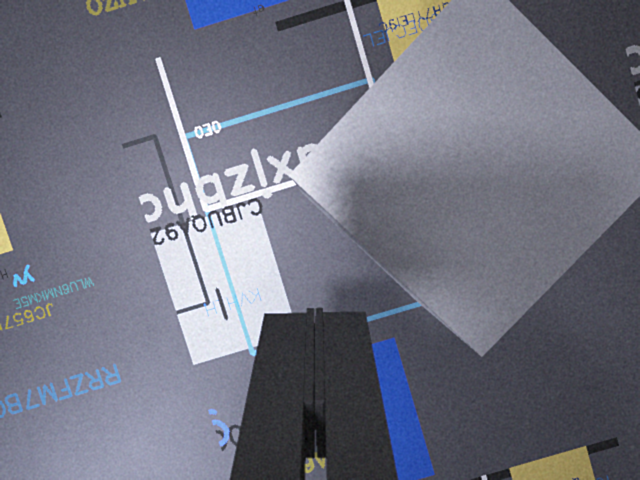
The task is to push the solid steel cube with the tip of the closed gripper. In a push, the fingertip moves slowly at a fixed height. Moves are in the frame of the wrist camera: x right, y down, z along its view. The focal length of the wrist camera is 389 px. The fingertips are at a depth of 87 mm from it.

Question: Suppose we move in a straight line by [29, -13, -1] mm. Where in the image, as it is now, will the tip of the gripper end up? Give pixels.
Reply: [446, 273]

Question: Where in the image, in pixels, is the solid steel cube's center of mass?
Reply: [438, 181]

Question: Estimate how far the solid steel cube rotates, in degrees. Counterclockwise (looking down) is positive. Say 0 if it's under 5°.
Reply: 23
